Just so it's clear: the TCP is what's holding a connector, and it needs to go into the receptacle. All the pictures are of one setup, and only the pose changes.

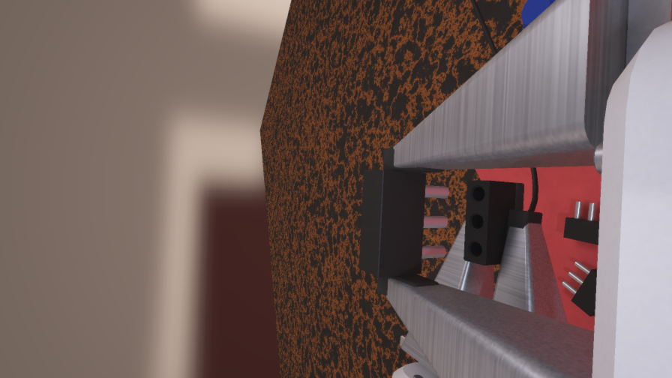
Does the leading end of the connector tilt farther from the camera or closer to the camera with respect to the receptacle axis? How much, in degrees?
0°

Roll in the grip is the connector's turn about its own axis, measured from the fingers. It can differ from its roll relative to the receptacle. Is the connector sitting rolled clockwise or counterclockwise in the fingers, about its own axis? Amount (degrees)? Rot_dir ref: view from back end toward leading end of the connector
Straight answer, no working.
0°

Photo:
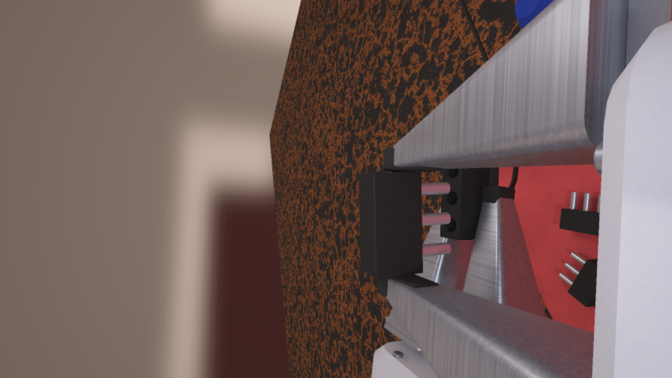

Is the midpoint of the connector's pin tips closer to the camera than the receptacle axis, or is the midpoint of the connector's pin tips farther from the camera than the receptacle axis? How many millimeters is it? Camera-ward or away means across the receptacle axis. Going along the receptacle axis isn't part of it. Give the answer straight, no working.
10.7 mm closer

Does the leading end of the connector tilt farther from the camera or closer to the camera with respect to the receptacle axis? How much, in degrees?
5° closer

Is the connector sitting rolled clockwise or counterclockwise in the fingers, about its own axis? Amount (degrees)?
0°

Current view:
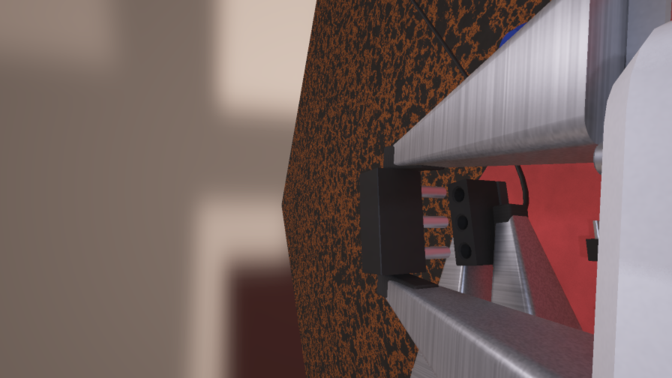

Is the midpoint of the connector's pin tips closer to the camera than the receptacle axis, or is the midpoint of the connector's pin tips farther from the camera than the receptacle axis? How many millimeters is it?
2.7 mm closer

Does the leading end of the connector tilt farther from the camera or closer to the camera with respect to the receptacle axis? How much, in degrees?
3° farther

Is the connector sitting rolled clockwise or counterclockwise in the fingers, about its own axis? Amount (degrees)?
9° counterclockwise

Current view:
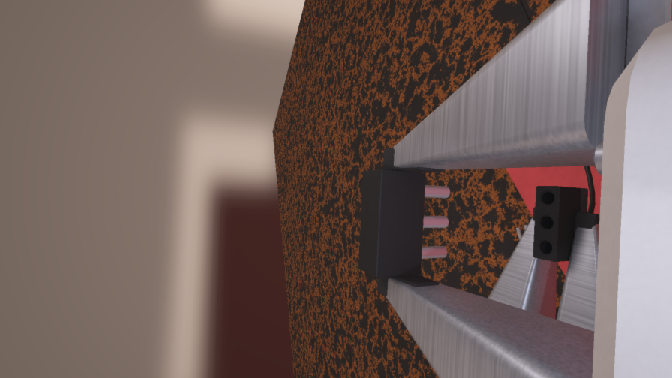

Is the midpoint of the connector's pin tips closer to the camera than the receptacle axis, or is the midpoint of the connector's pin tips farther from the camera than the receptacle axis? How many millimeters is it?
0.0 mm

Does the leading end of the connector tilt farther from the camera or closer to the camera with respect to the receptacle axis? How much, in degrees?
0°

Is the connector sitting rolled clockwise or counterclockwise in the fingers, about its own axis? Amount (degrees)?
0°

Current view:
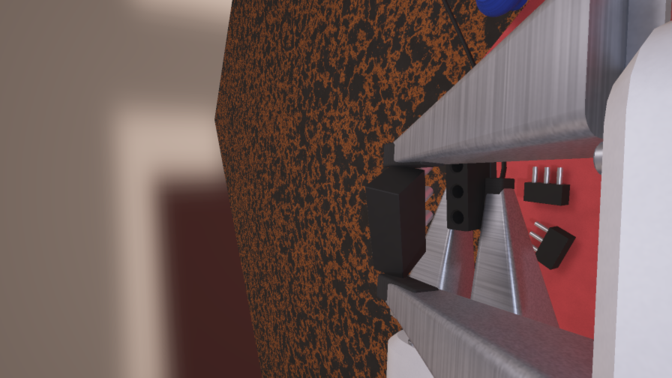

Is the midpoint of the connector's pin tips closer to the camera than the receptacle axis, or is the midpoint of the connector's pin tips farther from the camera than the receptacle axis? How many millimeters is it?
2.6 mm closer

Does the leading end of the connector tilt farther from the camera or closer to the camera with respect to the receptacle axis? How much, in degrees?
11° farther

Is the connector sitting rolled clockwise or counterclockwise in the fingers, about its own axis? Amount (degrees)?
11° clockwise

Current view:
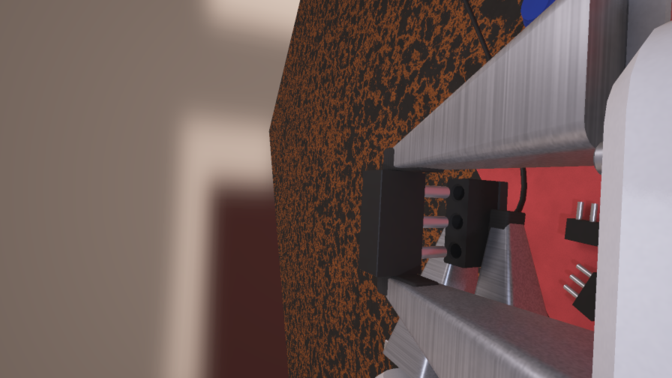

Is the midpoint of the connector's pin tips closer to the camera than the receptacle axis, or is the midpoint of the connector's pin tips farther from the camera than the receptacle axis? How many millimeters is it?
0.0 mm

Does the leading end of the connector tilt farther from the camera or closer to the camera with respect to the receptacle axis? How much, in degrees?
0°

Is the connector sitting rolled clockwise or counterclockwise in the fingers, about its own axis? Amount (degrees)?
0°

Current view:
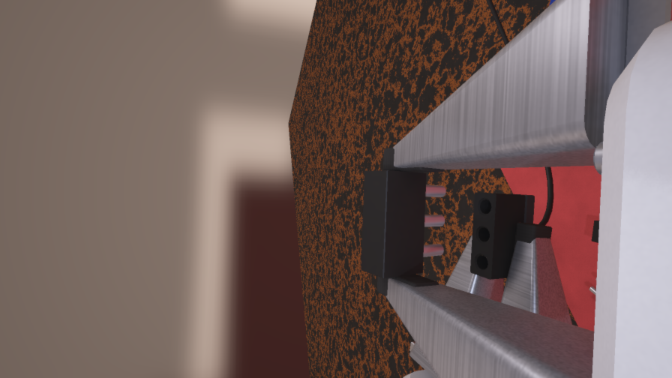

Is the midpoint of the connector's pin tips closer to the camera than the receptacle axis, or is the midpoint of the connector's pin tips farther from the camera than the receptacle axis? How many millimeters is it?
2.1 mm farther

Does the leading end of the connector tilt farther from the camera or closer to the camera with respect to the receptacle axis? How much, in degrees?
10° farther

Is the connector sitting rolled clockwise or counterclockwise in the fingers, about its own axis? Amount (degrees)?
0°

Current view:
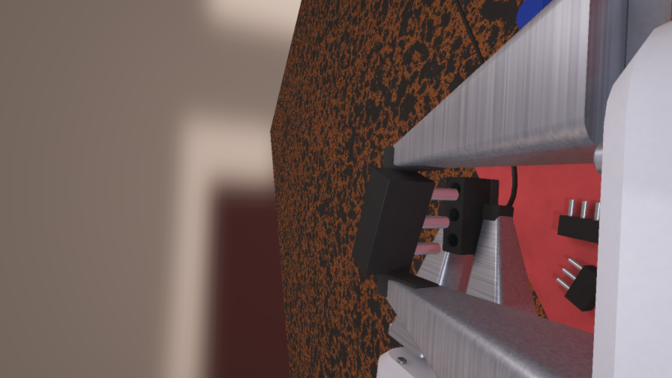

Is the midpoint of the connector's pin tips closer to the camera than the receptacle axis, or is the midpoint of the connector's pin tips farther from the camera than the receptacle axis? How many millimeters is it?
15.9 mm closer

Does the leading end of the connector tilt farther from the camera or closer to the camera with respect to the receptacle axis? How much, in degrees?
2° closer

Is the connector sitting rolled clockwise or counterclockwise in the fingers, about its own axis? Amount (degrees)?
21° clockwise
